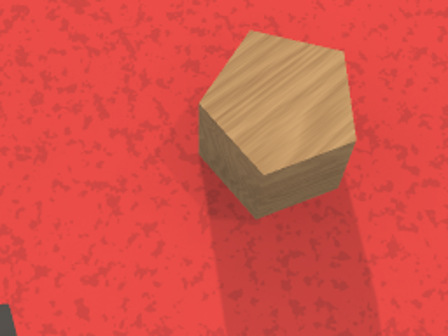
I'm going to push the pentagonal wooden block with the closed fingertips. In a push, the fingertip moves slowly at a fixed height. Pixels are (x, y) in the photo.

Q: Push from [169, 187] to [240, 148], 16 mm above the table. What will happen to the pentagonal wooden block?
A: It slides along with almost no turn.
